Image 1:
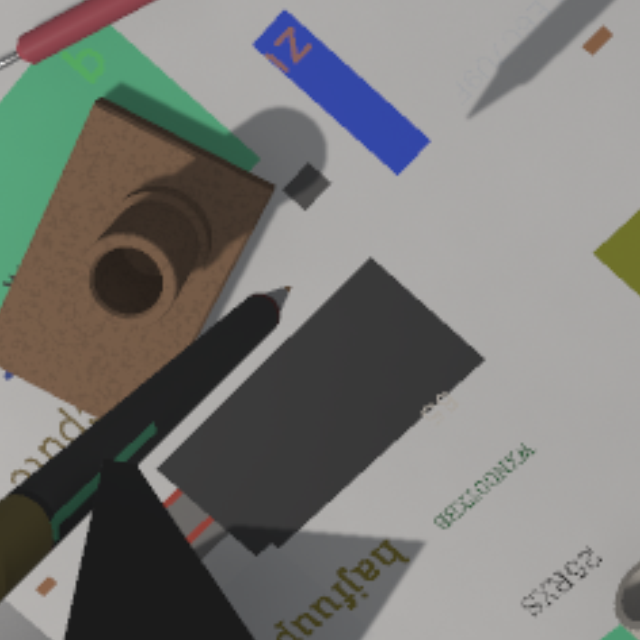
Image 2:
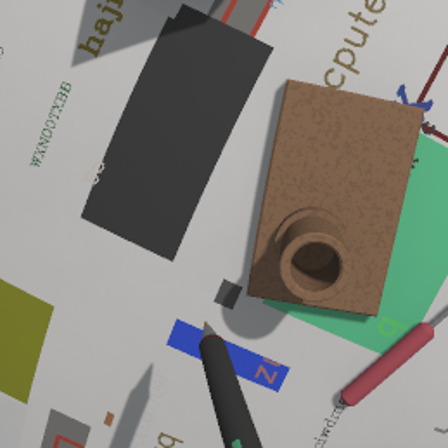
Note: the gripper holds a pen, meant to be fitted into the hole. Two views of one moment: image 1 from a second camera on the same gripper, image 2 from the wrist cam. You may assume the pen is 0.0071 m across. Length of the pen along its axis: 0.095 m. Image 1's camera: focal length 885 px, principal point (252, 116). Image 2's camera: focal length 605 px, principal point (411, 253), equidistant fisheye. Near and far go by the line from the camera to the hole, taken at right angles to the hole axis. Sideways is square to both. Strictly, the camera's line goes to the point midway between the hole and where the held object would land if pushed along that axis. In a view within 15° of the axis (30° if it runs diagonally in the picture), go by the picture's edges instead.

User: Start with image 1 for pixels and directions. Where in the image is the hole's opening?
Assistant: (127, 282)
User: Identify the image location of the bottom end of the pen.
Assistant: (289, 287)
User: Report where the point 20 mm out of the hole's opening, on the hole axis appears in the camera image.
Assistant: (97, 323)
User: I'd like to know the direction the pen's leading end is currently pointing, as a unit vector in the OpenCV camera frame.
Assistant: [0.34, -0.09, 0.94]
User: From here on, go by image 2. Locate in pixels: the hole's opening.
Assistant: (315, 268)
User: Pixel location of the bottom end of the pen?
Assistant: (205, 322)
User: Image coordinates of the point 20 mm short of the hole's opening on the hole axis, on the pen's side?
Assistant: (318, 290)
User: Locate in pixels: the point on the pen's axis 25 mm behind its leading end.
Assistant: (216, 361)
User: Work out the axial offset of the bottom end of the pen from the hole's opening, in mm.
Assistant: 8.5
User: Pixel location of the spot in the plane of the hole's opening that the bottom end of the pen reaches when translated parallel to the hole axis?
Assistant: (209, 311)
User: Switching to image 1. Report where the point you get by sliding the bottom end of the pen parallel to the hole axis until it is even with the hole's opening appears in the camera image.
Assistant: (293, 271)
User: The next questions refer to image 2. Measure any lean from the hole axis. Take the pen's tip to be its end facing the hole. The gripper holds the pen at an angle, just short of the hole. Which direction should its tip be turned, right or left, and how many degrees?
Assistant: Right, 13.5 degrees
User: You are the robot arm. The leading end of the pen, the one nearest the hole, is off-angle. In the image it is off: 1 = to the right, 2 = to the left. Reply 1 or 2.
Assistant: 2
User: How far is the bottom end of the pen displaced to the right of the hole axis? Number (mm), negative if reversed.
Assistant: -29.2
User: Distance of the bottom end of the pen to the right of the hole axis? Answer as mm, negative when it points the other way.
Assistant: -29.2
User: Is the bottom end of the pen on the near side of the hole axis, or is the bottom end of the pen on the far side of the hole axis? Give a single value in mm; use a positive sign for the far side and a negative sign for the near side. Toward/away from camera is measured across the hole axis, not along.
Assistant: 17.8
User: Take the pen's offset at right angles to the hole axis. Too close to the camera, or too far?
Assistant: Too far.
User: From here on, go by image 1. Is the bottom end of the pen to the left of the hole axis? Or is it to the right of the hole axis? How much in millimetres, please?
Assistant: 29.1 mm right
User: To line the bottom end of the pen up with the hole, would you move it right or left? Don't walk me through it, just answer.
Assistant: left
